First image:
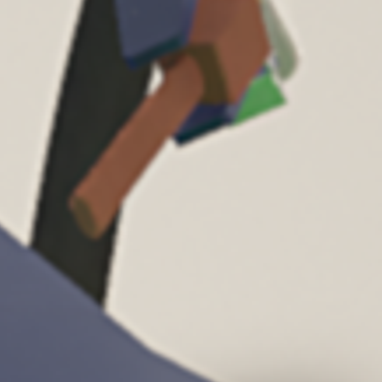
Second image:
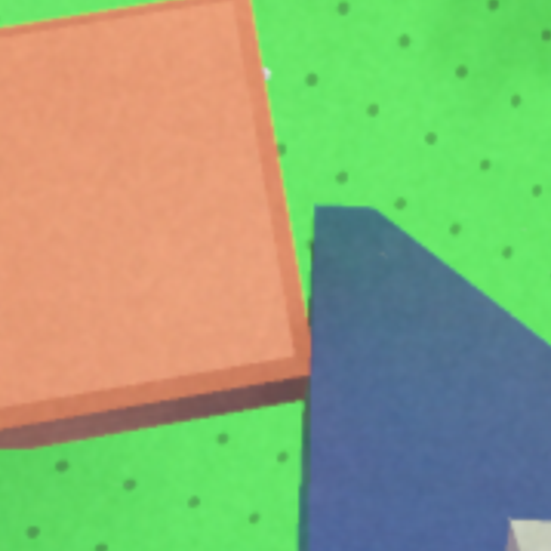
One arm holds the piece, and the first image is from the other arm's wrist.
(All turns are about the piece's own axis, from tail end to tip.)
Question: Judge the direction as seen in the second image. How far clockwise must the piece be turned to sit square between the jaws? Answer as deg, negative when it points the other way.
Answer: +13
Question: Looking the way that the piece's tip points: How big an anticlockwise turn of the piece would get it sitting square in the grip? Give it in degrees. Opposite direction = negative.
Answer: -13
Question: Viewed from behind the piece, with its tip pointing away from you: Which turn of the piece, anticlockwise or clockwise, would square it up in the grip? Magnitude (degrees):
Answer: Clockwise, 13°
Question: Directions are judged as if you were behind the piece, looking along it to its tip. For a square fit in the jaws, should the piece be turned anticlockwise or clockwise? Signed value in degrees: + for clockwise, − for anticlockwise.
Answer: +13
